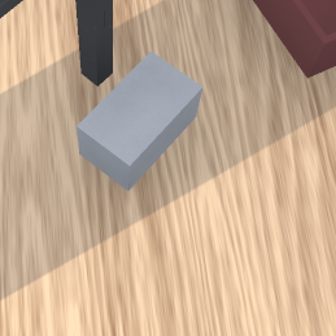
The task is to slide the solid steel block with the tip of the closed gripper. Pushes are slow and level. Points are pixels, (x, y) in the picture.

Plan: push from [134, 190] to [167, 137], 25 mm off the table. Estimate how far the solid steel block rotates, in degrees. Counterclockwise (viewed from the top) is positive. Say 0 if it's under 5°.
0
